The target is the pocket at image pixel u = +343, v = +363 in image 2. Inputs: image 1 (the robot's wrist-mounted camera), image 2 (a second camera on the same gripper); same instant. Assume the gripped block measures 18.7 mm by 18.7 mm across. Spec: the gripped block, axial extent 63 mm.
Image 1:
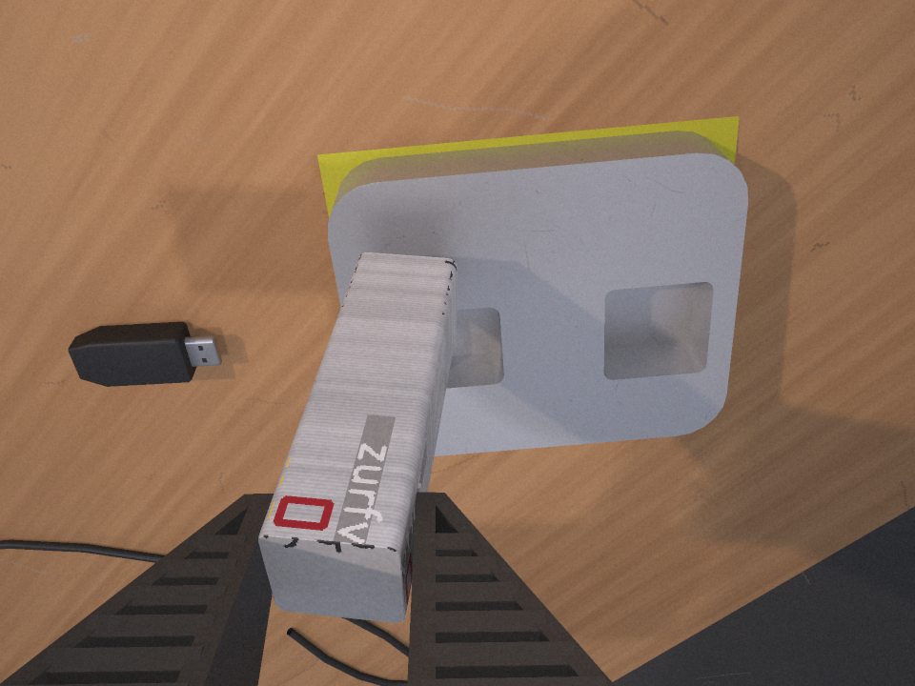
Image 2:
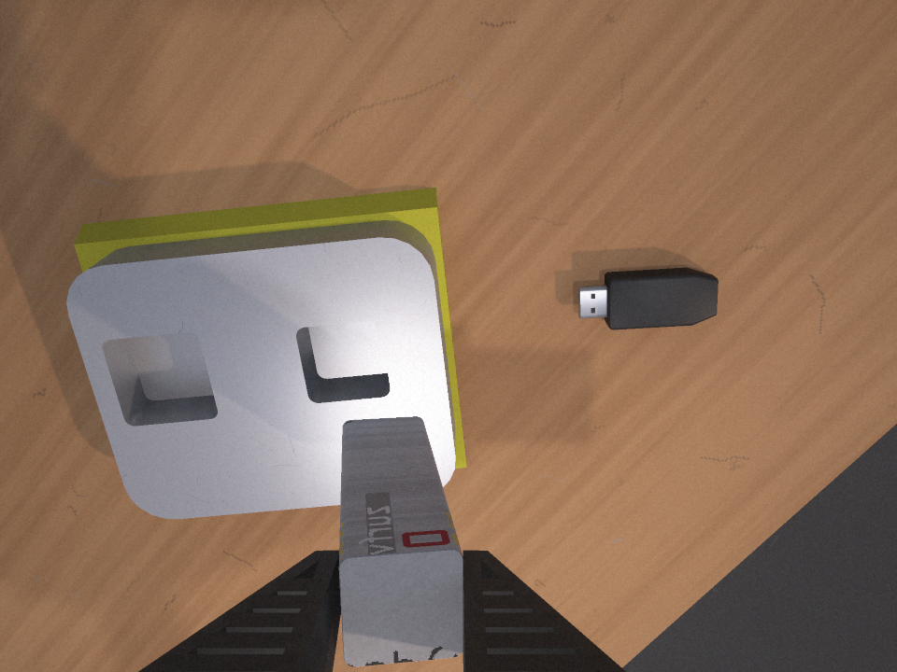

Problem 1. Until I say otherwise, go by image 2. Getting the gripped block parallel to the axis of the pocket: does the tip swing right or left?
Right
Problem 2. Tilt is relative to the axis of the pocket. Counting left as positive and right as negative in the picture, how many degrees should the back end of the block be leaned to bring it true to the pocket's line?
4.9°
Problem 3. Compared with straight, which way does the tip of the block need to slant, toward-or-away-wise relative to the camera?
Toward the camera
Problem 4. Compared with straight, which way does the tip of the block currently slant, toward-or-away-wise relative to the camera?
Away from the camera
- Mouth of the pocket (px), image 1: (456, 350)
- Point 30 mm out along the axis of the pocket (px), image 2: (324, 426)
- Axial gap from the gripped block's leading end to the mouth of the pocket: 10.3 mm
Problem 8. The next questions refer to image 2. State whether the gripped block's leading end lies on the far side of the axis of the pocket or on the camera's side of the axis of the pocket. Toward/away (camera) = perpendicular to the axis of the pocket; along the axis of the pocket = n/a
Far side
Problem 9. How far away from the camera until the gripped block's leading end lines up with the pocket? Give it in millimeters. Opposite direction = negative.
-16.2
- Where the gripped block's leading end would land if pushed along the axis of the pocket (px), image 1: (411, 271)
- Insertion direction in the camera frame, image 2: [0.00, -0.40, 0.92]
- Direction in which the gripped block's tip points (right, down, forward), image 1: [0.11, -0.66, 0.74]
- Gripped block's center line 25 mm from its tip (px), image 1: (385, 384)
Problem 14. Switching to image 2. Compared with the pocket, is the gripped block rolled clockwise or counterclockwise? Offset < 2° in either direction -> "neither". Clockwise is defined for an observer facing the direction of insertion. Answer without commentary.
Clockwise
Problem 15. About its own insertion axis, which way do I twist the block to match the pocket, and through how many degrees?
Counterclockwise, through 5.9 degrees.
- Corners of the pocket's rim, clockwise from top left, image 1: (406, 314), (499, 306), (504, 383), (417, 390)
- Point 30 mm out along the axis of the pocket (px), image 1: (460, 434)
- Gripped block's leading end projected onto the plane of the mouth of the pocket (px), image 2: (388, 433)
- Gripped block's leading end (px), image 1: (409, 294)
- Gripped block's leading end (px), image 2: (384, 456)
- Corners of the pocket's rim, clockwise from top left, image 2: (294, 328), (379, 319), (391, 396), (309, 404)
